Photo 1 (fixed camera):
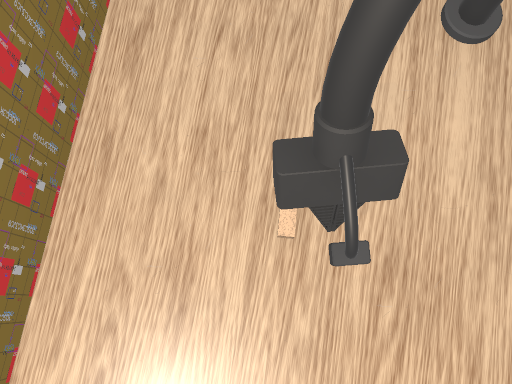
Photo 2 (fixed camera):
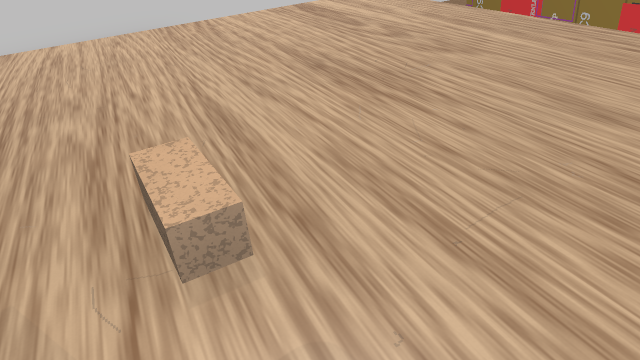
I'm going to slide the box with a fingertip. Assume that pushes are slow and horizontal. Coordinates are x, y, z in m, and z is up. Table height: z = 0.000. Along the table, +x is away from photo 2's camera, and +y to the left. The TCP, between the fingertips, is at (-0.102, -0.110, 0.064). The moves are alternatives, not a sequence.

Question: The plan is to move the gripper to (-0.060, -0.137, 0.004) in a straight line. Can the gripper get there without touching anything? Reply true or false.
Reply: false

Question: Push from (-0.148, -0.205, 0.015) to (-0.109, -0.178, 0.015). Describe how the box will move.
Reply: It slides along with almost no turn.

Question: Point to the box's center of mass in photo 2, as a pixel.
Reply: (185, 199)
